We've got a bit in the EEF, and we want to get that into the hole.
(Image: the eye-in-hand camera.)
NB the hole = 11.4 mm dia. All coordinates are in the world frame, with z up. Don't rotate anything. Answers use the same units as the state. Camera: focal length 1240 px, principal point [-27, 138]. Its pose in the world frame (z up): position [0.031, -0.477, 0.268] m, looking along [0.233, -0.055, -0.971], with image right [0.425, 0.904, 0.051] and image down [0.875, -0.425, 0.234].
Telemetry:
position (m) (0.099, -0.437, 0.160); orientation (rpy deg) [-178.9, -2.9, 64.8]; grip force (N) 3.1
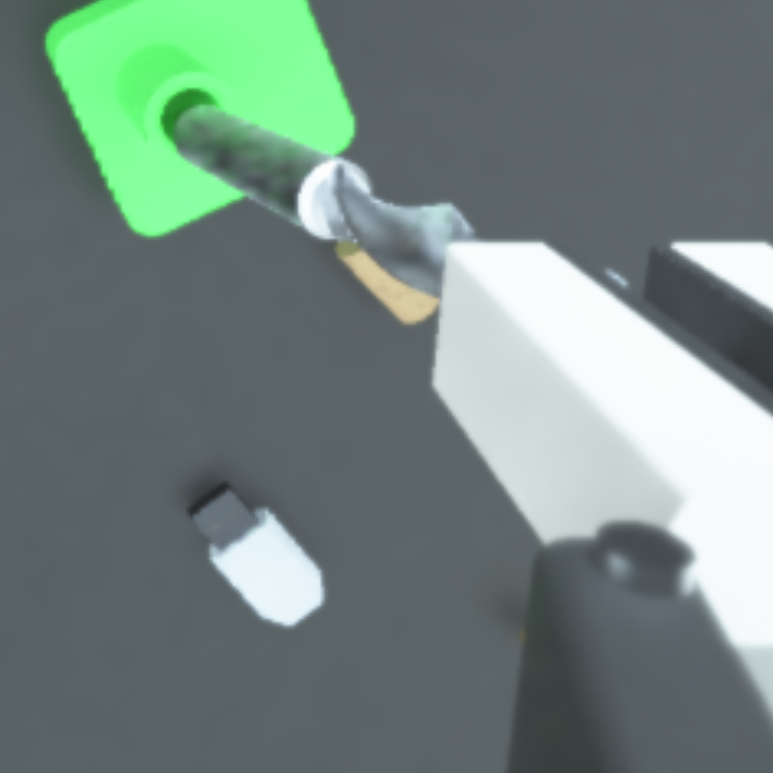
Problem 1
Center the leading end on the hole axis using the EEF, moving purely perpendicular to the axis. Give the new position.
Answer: (0.099, -0.436, 0.160)
